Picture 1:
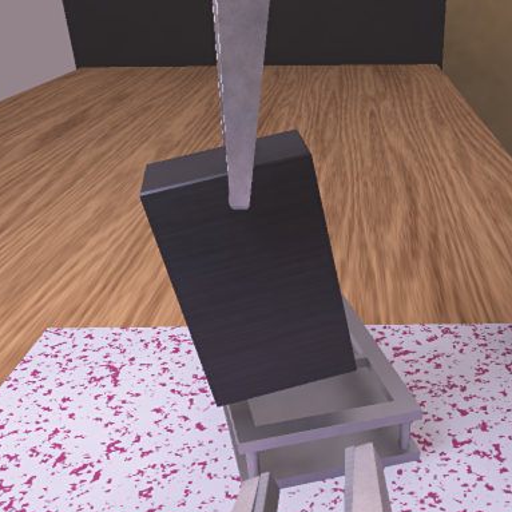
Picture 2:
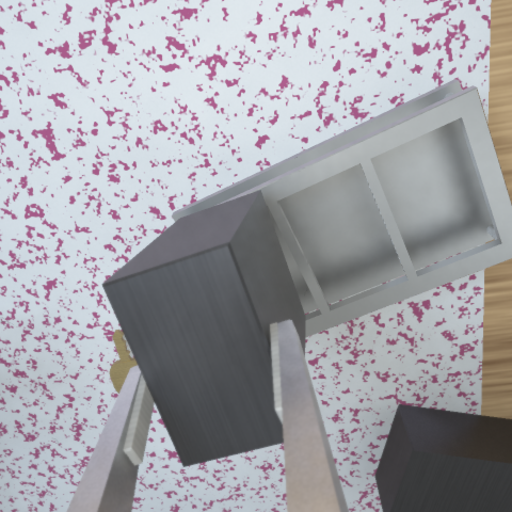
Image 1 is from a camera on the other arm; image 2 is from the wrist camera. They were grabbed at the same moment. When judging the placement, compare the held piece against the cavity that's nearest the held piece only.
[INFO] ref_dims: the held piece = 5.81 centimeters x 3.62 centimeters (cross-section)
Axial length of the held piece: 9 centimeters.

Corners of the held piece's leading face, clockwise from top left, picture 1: (216, 362), (339, 330), (355, 370), (219, 407)
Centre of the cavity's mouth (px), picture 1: (315, 389)
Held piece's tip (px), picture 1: (283, 366)

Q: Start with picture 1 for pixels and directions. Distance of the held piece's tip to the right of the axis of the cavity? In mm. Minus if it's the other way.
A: -13

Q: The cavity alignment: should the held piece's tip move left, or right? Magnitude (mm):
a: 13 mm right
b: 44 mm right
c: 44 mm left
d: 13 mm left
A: a
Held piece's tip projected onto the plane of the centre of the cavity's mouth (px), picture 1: (285, 394)

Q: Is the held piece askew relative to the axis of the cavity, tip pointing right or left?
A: Right
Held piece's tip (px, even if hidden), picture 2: (244, 267)
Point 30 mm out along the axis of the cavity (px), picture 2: (256, 311)

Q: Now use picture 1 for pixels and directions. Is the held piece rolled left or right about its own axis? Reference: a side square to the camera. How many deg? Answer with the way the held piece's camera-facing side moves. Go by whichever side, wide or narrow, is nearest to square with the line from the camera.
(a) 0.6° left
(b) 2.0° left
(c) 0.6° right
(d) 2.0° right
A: b
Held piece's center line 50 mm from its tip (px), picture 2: (226, 309)

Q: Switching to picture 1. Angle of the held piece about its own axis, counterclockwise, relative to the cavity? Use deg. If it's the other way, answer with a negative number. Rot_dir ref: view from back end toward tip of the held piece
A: -5.7

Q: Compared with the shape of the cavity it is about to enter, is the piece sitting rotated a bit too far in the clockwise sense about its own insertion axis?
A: Yes
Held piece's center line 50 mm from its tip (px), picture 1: (252, 260)

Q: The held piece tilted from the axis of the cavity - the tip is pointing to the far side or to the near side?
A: Far side

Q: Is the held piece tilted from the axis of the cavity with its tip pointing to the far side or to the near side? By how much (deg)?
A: Far side, 1.6°
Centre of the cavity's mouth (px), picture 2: (258, 278)
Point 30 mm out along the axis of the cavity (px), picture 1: (312, 329)
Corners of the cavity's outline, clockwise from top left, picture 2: (190, 240), (267, 205), (321, 314), (249, 342)

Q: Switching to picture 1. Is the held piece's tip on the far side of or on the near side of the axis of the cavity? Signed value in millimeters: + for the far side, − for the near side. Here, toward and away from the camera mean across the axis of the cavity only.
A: -2

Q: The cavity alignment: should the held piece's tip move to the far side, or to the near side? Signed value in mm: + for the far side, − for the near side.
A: 2
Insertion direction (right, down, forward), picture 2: [0.04, -0.43, 0.90]
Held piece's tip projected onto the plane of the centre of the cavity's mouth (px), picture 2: (245, 253)
